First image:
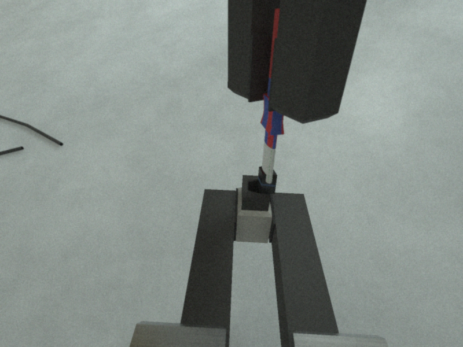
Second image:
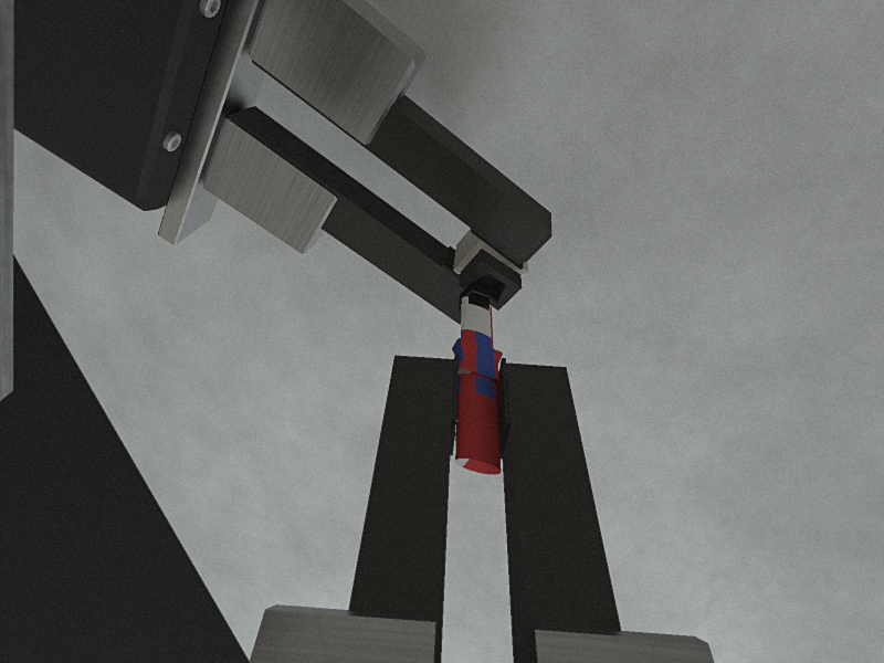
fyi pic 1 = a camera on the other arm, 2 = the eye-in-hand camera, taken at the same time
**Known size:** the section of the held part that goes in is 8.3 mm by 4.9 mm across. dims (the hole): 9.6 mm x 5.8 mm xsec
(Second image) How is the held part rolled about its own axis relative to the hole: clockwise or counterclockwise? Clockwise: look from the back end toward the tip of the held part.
counterclockwise
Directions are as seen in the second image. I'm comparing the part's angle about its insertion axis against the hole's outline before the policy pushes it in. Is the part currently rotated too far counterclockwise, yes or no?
Yes.
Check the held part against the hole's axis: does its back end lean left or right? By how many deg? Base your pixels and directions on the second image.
2° right
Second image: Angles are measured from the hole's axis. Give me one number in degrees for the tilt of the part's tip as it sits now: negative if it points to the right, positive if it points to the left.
+2°
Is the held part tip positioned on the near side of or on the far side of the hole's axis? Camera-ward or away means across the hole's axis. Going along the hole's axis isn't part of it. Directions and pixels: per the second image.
far side
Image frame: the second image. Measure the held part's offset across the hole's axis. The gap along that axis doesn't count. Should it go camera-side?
Yes.
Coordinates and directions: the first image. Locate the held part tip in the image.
(265, 188)
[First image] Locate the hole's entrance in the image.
(255, 185)
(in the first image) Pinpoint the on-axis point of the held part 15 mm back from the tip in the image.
(268, 153)
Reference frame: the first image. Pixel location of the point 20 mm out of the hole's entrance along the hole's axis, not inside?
(260, 138)
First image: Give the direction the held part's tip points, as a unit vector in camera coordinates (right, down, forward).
[-0.01, 0.84, 0.54]
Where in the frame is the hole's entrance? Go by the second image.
(490, 286)
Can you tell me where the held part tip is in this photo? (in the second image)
(476, 291)
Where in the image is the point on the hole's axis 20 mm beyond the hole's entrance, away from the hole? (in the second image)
(489, 334)
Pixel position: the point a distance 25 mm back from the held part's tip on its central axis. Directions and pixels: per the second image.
(477, 353)
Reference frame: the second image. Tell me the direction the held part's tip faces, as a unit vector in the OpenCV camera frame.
[0.05, -0.66, 0.75]
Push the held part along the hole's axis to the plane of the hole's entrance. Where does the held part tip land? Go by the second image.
(476, 291)
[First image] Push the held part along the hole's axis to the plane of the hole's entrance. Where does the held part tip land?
(265, 189)
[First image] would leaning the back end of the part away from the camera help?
no
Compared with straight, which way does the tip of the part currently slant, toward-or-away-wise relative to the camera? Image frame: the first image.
Toward the camera
